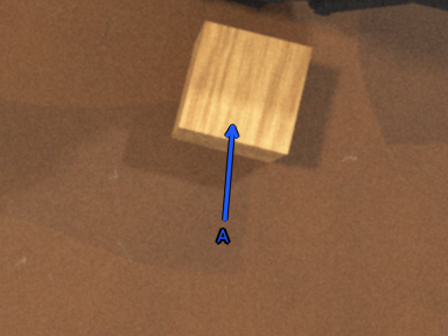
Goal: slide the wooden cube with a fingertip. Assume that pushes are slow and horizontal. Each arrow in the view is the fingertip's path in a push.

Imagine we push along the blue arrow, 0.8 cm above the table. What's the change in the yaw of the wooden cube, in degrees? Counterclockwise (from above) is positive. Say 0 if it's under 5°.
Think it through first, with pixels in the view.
The push goes from [224, 219] to [232, 126].
In the view, it goes mostly up.
The center of mass is at [238, 94]. Projected to the push's height, it's at [235, 98].
The push's line passes through the center of mass.
Pushing up, through the center of mass, slides it with almost no turn.
Answer: 0
